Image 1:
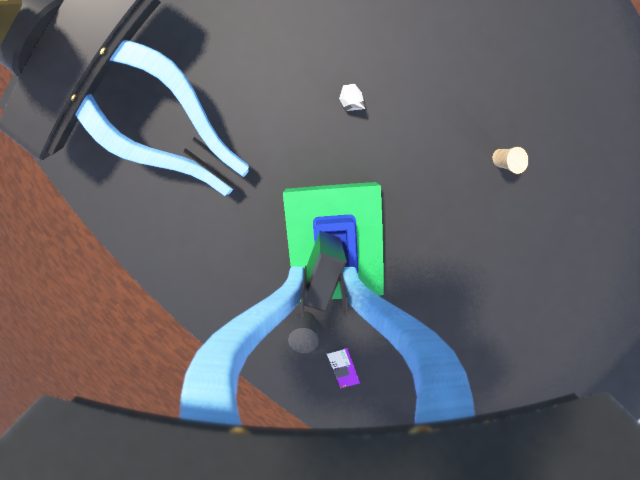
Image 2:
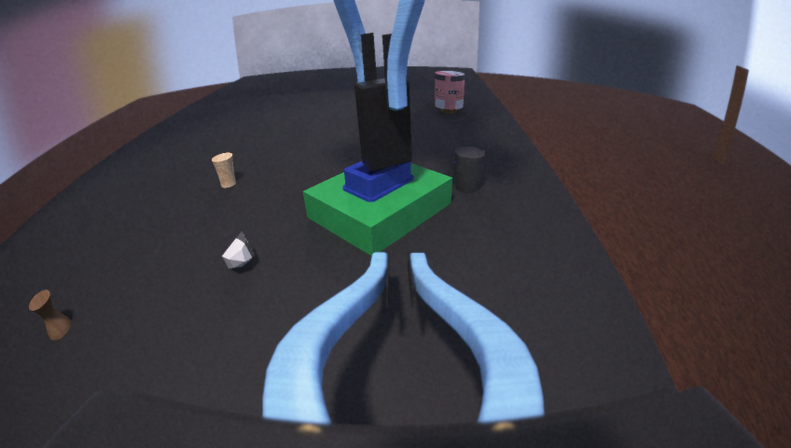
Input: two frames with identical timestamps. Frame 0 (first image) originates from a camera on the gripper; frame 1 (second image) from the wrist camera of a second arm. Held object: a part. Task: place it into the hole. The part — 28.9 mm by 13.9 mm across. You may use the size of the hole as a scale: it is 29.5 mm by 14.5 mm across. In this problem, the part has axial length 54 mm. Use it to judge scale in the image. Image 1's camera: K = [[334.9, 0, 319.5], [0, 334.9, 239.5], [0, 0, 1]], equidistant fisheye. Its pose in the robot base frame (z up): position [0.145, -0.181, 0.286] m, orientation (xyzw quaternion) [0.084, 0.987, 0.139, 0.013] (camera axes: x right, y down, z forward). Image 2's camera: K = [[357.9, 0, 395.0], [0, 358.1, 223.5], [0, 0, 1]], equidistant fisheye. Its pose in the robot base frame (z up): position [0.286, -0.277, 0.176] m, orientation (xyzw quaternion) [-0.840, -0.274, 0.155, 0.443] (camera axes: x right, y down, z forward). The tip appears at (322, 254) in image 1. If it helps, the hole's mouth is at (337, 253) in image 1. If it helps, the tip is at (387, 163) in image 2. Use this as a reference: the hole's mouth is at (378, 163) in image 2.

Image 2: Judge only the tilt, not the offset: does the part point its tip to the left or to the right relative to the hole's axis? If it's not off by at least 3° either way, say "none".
none

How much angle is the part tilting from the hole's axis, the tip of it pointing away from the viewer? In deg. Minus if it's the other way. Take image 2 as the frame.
1

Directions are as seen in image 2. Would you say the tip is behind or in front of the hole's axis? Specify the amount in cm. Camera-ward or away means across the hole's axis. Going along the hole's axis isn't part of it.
0.79 cm in front

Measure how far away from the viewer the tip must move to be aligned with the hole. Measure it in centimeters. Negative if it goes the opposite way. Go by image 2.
0.79

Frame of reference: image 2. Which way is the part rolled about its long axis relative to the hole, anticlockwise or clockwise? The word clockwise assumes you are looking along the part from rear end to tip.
clockwise

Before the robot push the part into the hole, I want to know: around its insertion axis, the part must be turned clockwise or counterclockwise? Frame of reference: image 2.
Counterclockwise

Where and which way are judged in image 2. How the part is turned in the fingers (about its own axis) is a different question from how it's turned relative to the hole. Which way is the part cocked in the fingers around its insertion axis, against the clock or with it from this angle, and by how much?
With the clock, 20°

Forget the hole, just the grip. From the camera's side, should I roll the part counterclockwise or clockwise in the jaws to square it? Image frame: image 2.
counterclockwise
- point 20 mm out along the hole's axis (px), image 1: (338, 263)
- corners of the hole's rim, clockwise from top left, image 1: (324, 232), (346, 230), (349, 273), (327, 274)
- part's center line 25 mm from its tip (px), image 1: (322, 266)
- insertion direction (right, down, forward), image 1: [0.00, -0.28, 0.96]
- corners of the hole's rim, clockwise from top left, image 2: (354, 168), (385, 154), (400, 159), (369, 174)
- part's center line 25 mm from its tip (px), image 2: (384, 126)
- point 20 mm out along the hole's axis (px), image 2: (376, 135)
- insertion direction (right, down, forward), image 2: [0.02, 0.83, 0.56]
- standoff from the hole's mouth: 0.37 cm
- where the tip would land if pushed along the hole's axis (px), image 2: (387, 168)
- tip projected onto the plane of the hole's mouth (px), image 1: (322, 252)

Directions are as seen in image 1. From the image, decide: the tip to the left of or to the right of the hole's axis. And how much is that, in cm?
0.97 cm left

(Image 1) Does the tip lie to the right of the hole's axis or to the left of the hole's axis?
left

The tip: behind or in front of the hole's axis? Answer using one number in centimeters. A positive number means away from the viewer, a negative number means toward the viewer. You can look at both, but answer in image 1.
-0.15

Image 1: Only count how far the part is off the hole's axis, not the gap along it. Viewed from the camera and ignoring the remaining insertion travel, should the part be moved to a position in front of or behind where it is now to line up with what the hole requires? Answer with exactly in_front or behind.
behind

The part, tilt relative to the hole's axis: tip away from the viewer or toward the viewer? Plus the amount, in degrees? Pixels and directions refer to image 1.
2° away
